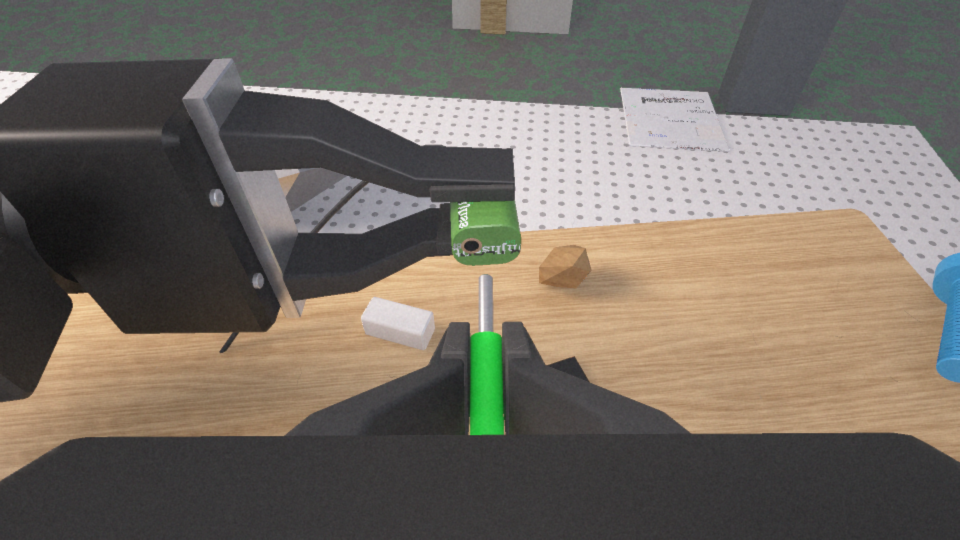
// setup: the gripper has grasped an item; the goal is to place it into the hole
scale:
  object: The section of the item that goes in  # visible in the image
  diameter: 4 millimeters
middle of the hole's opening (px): (471, 245)
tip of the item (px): (485, 276)
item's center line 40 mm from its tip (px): (486, 423)
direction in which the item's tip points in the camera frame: [0.00, -0.87, 0.49]
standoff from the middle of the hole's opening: 11.9 mm
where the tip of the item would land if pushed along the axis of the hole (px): (482, 246)
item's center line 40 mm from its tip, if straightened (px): (497, 407)
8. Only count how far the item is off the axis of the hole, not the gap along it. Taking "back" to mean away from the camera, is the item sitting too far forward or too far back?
too far back
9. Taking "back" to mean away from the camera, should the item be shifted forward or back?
forward
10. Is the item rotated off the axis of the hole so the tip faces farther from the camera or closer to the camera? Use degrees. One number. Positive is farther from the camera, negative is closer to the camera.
-14
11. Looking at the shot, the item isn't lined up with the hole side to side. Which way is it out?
Right
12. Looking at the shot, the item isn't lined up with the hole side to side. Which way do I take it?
Left
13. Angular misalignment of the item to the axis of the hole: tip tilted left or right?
right
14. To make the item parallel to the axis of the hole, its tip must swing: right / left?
left
